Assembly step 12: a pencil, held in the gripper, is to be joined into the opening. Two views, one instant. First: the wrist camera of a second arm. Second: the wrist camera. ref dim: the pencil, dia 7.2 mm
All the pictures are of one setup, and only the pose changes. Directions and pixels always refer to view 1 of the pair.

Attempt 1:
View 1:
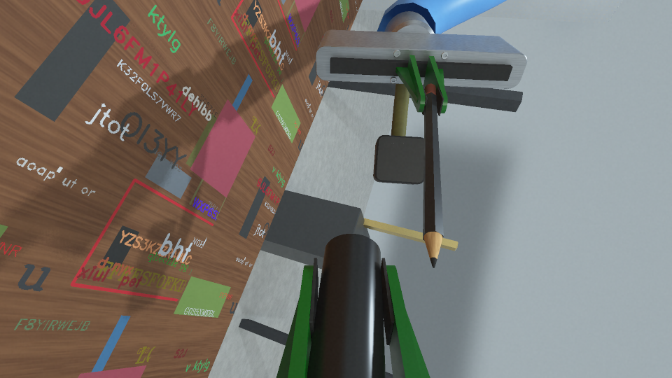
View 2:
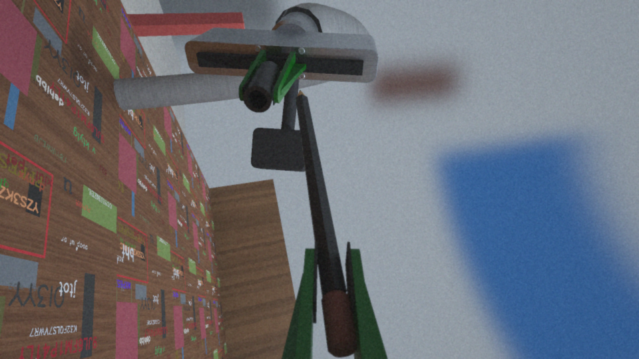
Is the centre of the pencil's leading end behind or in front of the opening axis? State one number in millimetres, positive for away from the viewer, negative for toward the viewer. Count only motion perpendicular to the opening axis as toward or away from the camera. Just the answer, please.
11.2

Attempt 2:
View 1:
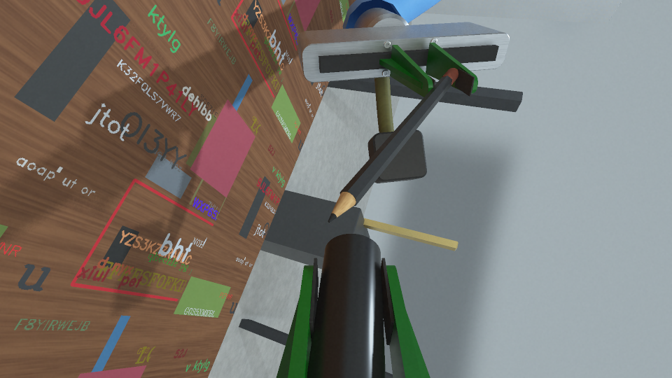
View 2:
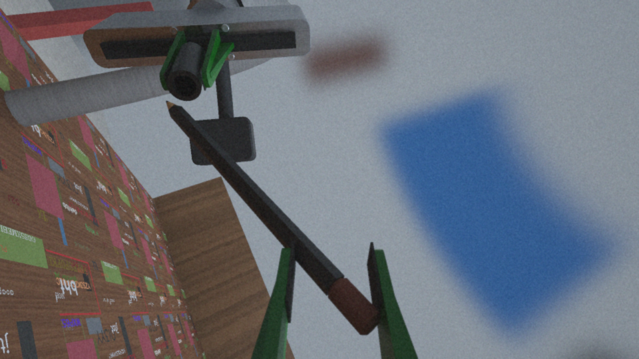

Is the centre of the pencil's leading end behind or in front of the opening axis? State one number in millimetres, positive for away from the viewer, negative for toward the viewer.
-2.1

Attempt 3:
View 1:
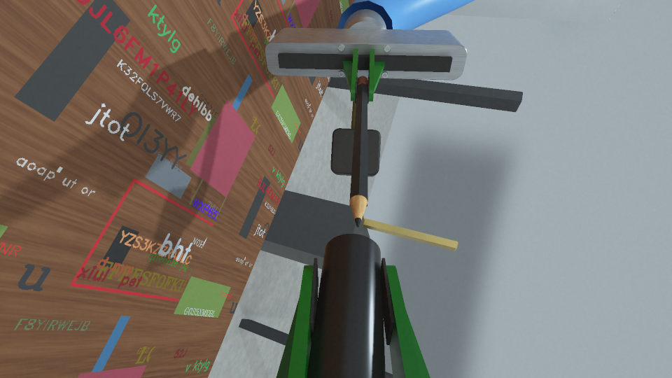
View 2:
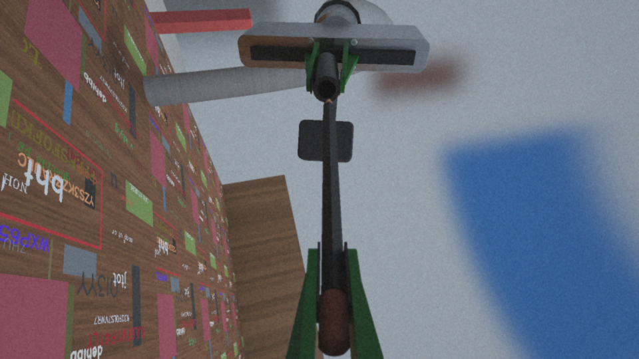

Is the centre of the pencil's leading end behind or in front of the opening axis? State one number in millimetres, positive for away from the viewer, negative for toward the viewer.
-1.3

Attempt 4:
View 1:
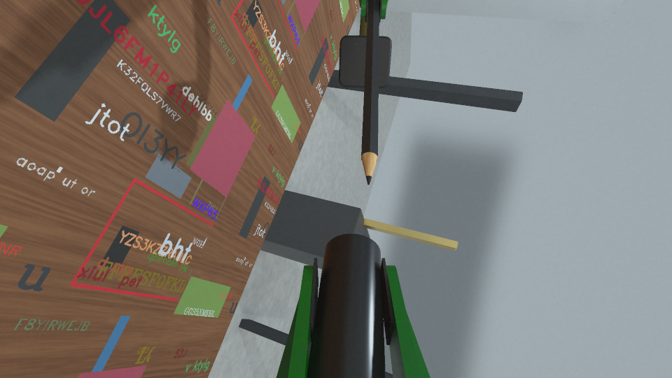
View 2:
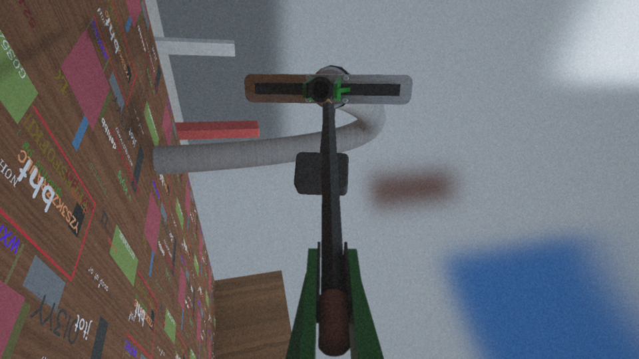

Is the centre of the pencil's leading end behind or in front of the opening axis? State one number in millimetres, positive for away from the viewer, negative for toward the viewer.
-4.0

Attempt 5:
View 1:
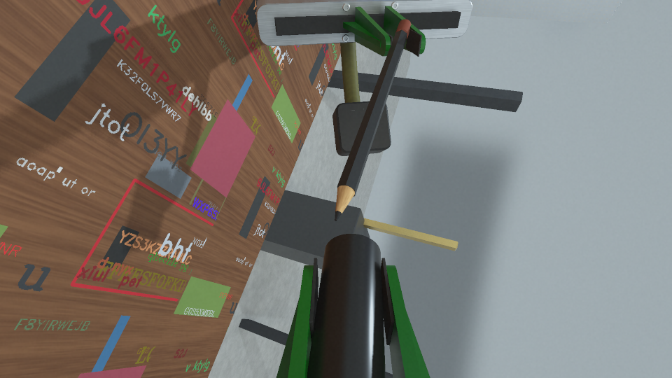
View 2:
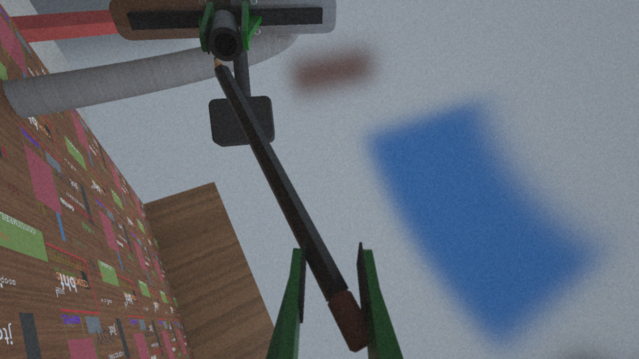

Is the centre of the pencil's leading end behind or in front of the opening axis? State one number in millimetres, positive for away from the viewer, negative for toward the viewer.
-2.5

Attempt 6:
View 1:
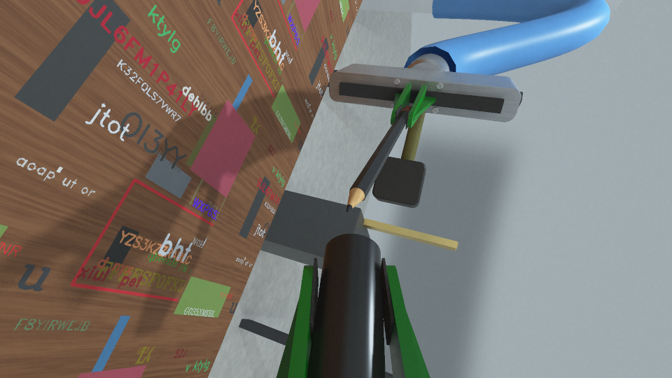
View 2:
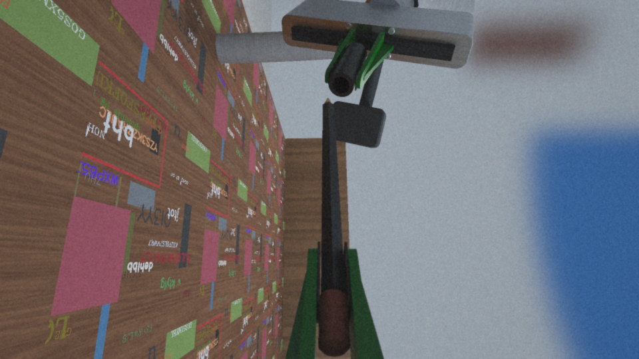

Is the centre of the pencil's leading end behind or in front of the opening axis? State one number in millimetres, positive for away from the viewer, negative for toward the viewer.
2.7
